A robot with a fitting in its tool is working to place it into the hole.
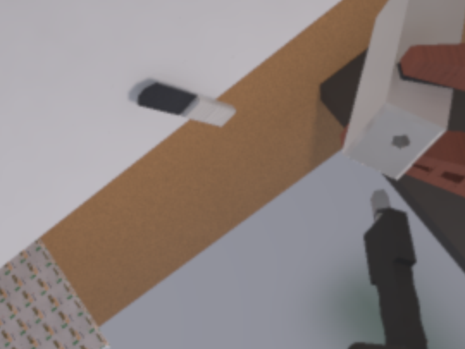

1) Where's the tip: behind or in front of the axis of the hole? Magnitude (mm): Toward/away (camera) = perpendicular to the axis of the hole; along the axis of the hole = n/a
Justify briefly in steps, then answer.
Tip at (379, 194), hole at (400, 141)
Gap along the axis ≈ 12.1 mm
Pushed straight in, it lands at (387, 157)
Its miss has a component of 17.1 px away from the viewer
Scale that way ≈ 3.27 px/mm
Offset = 17.1 / 3.27 = 5.2 mm
=> 5.2 mm behind
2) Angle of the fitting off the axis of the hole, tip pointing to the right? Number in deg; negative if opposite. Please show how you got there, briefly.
Tip at (379, 194)
30 mm back along its center line: (397, 297)
If it were straight, that would be at (357, 298)
The difference has a component of 39.2 px to the right
At about 5.17 px/mm, that's 39.2 / 5.17 = 7.6 mm
Its rear end leans asin(7.6 / 30) = 15° that way, so its tip points to the left
=> -15
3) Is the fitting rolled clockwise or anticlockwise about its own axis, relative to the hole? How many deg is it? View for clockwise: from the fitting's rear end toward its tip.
Hard to tell from this view: probably between 13 deg clockwise and 18 deg anticlockwise. I'd look again from closer, or from another side.
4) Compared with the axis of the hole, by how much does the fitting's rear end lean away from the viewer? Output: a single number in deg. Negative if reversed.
-2
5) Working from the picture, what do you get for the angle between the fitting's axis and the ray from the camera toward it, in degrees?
46
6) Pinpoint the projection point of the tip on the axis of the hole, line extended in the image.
(393, 179)
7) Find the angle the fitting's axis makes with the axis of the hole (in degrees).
15
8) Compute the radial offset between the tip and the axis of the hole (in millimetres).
5.7
